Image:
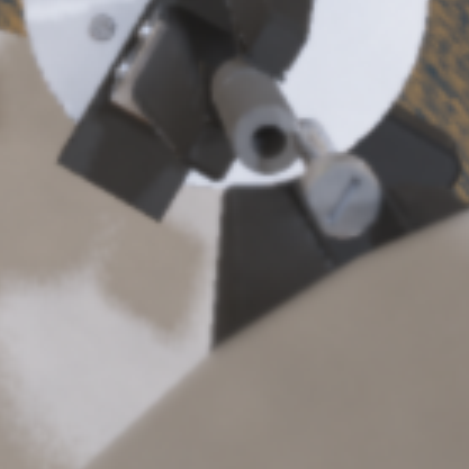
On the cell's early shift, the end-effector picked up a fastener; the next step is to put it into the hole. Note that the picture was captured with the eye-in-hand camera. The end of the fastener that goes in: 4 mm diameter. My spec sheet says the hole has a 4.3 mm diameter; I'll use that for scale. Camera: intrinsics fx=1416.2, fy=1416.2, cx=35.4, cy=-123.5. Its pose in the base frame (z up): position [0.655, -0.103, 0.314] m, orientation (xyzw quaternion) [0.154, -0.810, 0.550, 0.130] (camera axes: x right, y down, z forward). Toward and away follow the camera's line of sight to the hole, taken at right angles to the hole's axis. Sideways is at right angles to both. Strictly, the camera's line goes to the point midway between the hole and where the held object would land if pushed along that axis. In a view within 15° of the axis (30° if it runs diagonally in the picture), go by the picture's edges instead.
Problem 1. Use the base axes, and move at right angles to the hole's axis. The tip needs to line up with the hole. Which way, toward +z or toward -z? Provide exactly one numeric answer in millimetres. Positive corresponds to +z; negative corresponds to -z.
-4.2
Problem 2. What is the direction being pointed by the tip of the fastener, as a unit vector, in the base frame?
[-0.04, -0.96, -0.26]
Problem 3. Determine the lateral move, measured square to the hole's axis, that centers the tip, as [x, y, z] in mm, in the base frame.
[1.6, 1.0, -4.2]
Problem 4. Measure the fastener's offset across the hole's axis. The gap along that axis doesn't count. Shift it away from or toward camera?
Away
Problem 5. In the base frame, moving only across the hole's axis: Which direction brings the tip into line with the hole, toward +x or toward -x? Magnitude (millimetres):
1.6 mm +x
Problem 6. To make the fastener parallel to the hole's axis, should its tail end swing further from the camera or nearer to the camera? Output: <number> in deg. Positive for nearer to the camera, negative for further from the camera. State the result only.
-3
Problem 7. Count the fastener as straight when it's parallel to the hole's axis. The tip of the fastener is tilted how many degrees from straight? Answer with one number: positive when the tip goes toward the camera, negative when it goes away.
-3°
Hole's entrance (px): [268, 141]
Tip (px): [307, 133]
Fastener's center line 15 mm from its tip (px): [328, 173]
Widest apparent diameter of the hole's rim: 36 px
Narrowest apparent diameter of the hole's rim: 34 px
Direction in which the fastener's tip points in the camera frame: [0.04, -0.09, 0.99]
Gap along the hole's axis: 7.3 mm
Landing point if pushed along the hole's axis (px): [296, 114]
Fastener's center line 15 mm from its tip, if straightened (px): [333, 179]
